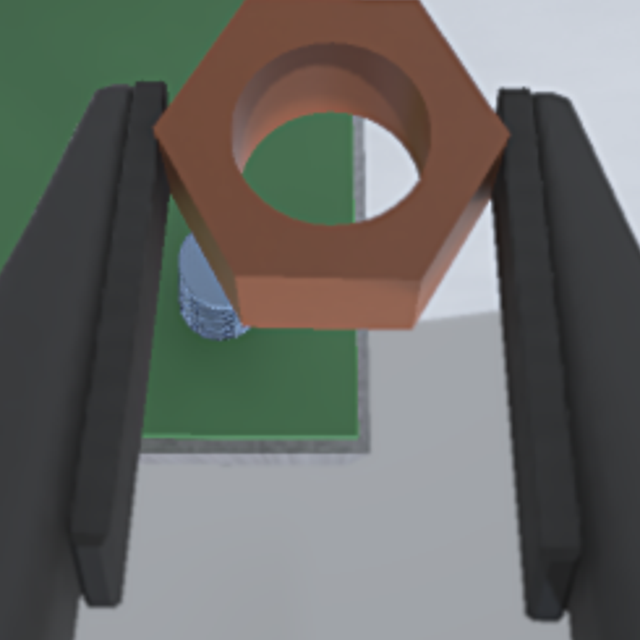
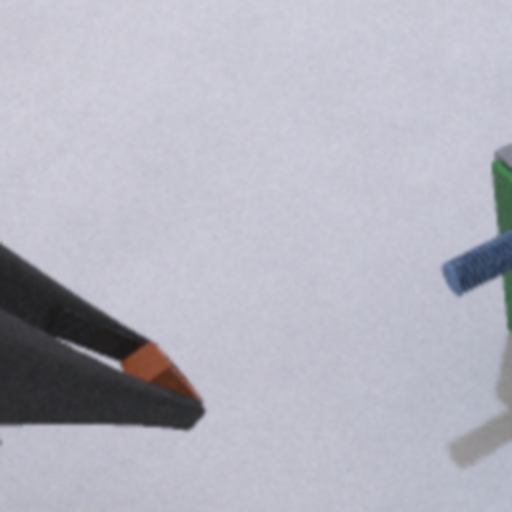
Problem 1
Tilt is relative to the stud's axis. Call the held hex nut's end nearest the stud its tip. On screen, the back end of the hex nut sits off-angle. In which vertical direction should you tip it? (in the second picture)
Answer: Up
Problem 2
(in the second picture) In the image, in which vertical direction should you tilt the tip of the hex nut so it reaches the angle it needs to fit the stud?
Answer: Down
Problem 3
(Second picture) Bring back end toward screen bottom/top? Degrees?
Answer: Toward screen top, 10°
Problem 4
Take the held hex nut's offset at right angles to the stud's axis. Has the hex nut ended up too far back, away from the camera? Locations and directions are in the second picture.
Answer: No
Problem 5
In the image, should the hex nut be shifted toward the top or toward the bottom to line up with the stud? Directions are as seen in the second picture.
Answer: Toward the bottom
